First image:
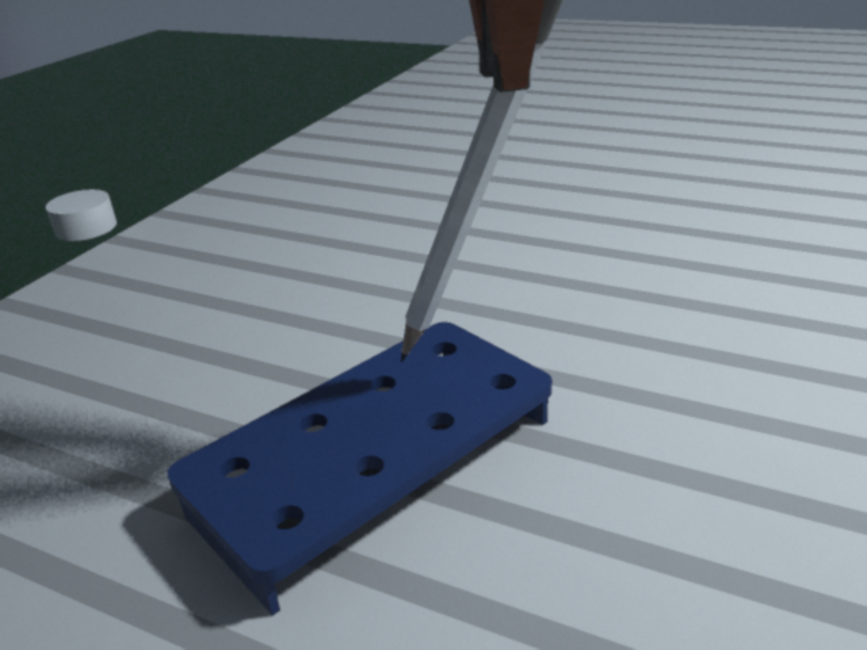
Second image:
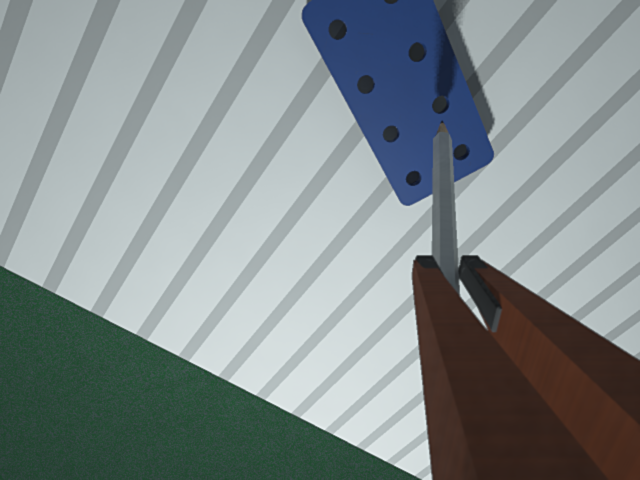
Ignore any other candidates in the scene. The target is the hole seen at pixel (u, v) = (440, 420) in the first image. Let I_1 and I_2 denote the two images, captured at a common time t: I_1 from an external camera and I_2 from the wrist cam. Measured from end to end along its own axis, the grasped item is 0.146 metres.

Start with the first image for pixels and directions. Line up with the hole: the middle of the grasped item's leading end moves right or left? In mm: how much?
Right, 12.7 mm

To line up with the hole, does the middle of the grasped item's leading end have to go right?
Yes

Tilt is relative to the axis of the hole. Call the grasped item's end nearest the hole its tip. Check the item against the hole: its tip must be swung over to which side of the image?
Right

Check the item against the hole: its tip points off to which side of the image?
Left

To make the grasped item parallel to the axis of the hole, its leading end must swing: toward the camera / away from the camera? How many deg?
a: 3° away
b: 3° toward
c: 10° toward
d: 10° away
c

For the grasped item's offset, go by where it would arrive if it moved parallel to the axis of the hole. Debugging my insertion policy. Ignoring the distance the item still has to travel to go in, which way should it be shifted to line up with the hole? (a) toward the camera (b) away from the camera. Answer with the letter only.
a

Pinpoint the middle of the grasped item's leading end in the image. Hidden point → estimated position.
[401, 361]

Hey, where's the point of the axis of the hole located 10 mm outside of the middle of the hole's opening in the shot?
[438, 399]

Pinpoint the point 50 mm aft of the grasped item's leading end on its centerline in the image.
[441, 261]

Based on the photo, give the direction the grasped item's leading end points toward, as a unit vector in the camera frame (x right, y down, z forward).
[-0.30, 0.72, 0.63]

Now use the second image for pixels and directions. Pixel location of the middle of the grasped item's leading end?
[442, 121]

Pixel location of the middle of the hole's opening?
[391, 134]

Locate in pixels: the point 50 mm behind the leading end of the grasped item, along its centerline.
[443, 168]

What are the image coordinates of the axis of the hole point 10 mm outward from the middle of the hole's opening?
[393, 137]

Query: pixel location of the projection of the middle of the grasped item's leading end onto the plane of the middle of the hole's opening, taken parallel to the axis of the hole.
[437, 118]

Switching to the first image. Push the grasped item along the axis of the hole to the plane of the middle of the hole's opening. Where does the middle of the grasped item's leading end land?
[403, 381]

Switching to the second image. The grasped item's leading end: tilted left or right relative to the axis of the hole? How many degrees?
Right, 12°

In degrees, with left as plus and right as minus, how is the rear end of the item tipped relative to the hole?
+12°
